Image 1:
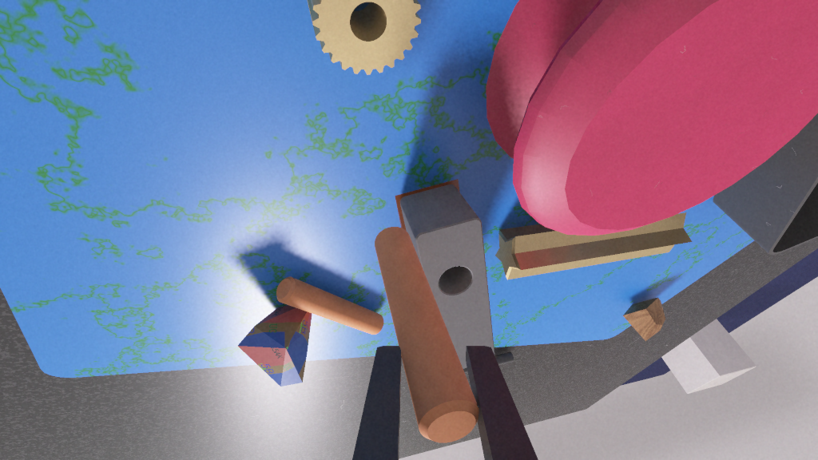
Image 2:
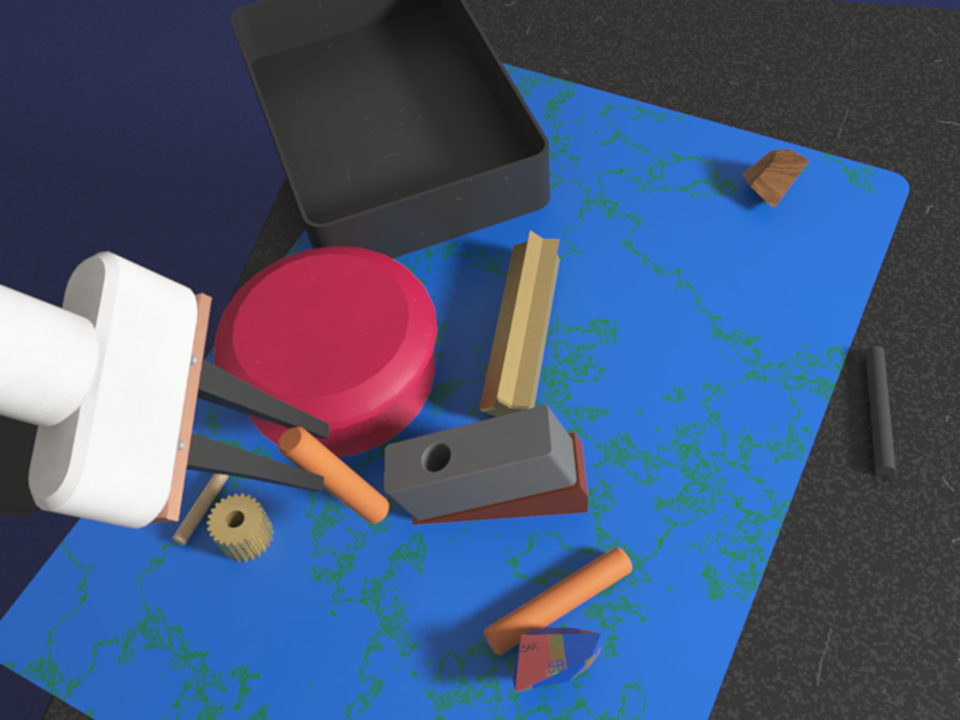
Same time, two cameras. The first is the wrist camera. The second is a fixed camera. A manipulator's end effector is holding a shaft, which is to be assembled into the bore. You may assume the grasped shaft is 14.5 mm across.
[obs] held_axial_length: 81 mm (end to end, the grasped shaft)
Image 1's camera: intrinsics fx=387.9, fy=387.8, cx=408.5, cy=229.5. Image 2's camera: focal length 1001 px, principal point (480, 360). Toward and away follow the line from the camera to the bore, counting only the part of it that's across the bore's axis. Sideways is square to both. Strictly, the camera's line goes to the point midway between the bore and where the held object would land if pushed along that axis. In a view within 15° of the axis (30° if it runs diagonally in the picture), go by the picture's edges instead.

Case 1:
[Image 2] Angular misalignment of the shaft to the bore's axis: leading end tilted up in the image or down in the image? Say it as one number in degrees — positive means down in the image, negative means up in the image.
0
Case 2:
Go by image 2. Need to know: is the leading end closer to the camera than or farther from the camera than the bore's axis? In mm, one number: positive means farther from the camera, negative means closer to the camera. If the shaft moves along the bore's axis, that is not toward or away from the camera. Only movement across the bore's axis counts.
3
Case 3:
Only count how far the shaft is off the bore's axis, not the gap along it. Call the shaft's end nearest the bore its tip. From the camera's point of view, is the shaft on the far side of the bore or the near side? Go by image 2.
The far side
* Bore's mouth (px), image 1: (455, 281)
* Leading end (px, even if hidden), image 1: (391, 240)
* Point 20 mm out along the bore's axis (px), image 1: (470, 310)
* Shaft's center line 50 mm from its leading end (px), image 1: (420, 329)
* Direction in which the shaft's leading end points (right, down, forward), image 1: [-0.20, -0.50, 0.84]
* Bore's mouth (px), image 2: (436, 457)
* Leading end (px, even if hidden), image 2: (377, 510)
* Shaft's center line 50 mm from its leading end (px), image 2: (326, 468)
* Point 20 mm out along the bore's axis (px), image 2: (418, 439)
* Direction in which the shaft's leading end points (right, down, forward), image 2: [0.39, 0.51, 0.77]
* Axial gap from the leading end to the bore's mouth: 2 mm
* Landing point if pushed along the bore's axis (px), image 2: (379, 512)
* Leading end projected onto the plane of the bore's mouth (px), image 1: (390, 237)
